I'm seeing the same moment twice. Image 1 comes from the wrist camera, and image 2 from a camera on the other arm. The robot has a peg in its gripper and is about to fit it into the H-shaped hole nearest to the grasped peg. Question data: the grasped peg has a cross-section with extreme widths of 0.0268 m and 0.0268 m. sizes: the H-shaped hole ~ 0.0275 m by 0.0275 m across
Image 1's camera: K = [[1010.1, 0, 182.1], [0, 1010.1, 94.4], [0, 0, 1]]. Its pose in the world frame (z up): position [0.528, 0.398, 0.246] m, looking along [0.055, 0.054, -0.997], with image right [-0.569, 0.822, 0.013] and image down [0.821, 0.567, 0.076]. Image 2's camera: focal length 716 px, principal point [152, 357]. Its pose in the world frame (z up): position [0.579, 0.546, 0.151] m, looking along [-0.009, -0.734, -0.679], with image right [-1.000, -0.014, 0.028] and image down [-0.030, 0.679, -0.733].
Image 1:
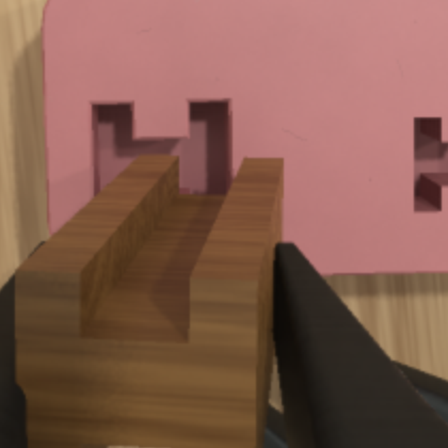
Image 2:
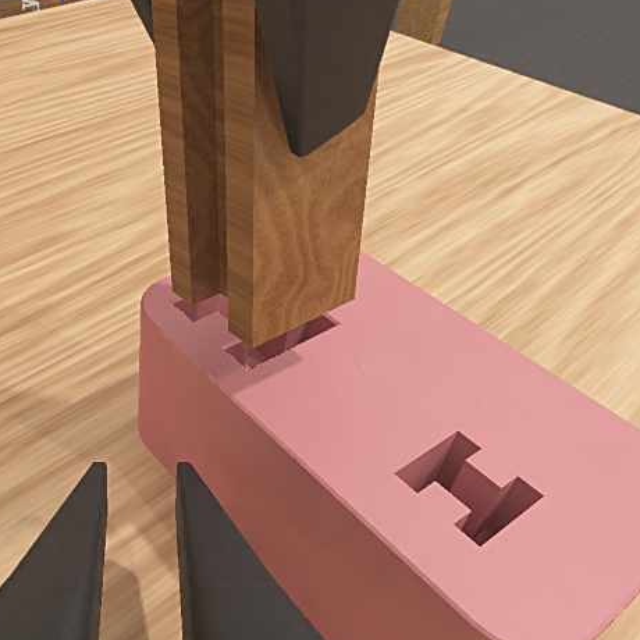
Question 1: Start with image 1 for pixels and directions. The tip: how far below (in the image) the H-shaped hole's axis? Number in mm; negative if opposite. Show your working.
Tip at [210, 227], H-shaped hole at [161, 171]
Gap along the axis ≈ 14.7 mm
Pushed straight in, it lands at [207, 212]
Its miss has a component of 40.8 px toward the bottom of the picture
Scale that way ≈ 4.91 px/mm
Offset = 40.8 / 4.91 = 8.3 mm
=> 8.3
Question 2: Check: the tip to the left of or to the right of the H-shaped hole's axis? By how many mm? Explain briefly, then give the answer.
Tip at [210, 227], H-shaped hole at [161, 171]
Gap along the axis ≈ 14.7 mm
Pushed straight in, it lands at [207, 212]
Its miss has a component of 46.2 px to the right
Scale that way ≈ 4.96 px/mm
Offset = 46.2 / 4.96 = 9.3 mm
=> 9.3 mm right
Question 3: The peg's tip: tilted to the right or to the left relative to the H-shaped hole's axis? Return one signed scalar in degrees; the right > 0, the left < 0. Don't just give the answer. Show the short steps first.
Tip at [210, 227]
50 mm back along its center line: [172, 310]
If it were straight, that would be at [225, 301]
The difference has a component of 53.2 px to the left
At about 7.22 px/mm, that's 53.2 / 7.22 = 7.4 mm
Its back end leans asin(7.4 / 50) = 9° that way, so its tip points to the right
=> 9
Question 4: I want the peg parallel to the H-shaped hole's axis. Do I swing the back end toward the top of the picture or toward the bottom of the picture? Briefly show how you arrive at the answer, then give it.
Tip at [210, 227]
50 mm back along its center line: [172, 310]
If it were straight, that would be at [225, 301]
The difference has a component of 10.0 px toward the bottom of the picture
At about 7.08 px/mm, that's 10.0 / 7.08 = 1.4 mm
Its back end leans asin(1.4 / 50) = 2° that way, so its tip points toward the top of the picture
=> Up
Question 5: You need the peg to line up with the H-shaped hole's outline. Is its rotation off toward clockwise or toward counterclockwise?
It's off toward clockwise.
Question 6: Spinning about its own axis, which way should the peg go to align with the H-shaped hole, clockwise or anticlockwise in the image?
It should go anticlockwise.
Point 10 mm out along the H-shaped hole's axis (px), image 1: [161, 179]
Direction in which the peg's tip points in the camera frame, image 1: [0.13, -0.10, 0.99]
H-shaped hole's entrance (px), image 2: [254, 312]
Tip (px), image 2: [261, 295]
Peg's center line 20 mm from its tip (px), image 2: [262, 206]
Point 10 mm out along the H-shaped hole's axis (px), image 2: [259, 278]
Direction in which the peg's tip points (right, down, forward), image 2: [0.08, 0.80, 0.60]
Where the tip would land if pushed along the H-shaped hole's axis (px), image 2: [252, 347]
